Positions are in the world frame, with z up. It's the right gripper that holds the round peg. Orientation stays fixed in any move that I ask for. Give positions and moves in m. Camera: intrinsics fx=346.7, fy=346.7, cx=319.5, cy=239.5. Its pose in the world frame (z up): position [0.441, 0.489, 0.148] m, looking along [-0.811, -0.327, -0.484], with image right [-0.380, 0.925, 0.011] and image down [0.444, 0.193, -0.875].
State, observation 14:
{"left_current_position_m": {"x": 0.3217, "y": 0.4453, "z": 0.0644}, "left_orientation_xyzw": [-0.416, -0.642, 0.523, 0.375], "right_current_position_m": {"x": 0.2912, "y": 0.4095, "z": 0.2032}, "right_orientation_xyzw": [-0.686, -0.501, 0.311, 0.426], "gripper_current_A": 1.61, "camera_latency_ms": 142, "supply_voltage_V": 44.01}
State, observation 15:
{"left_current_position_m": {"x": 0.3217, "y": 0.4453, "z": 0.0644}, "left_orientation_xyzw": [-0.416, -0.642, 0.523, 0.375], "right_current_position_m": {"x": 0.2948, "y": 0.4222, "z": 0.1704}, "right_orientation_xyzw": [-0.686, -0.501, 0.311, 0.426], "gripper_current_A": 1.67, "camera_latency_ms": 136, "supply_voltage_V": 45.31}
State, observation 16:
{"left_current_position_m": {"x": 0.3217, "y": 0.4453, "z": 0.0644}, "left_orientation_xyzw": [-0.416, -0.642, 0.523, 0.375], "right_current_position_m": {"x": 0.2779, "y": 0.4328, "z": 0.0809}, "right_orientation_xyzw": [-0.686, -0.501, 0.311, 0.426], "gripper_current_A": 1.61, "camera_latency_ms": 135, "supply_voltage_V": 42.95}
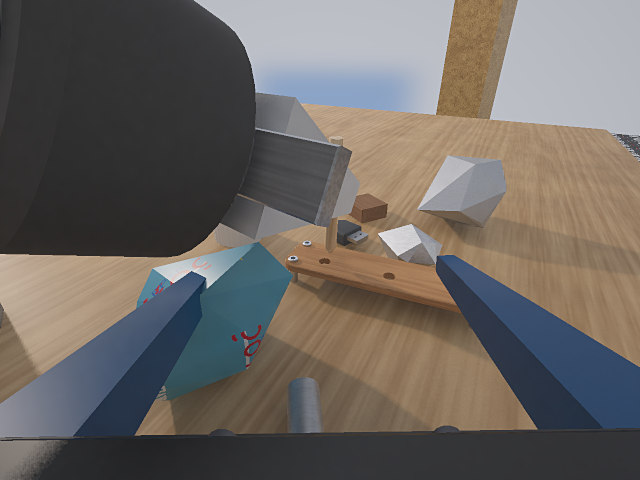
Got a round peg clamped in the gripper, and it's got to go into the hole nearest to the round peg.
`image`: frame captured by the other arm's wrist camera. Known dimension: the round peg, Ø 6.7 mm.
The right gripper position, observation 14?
{"x": 0.2912, "y": 0.4095, "z": 0.2032}
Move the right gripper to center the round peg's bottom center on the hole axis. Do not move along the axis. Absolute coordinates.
{"x": 0.2767, "y": 0.4292, "z": 0.0809}
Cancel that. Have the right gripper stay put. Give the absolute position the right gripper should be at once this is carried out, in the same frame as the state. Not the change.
{"x": 0.2779, "y": 0.4328, "z": 0.0809}
